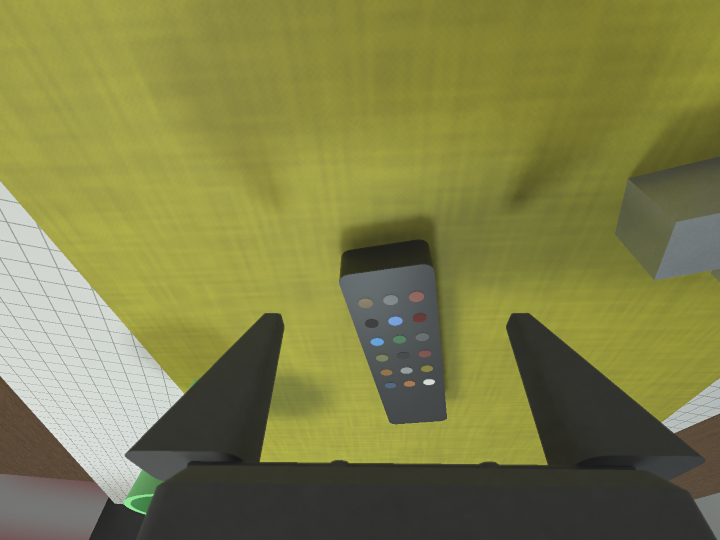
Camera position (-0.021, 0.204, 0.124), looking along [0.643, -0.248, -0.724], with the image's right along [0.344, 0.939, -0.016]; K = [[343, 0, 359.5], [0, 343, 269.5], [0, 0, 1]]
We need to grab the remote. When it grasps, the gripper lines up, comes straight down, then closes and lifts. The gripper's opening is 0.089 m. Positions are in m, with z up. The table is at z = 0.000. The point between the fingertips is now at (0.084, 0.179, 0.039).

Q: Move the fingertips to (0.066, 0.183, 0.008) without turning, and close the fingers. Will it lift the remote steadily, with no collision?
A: No
